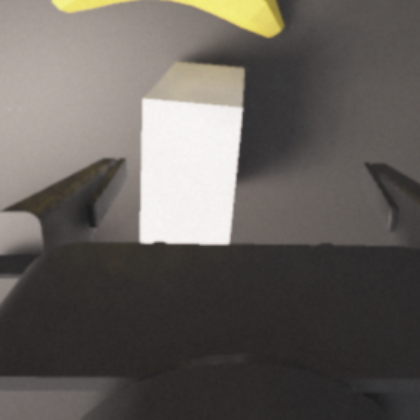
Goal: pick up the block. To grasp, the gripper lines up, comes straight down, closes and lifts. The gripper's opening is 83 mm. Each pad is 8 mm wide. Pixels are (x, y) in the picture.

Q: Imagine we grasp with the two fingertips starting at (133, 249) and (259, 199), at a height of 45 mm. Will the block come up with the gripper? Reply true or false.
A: false
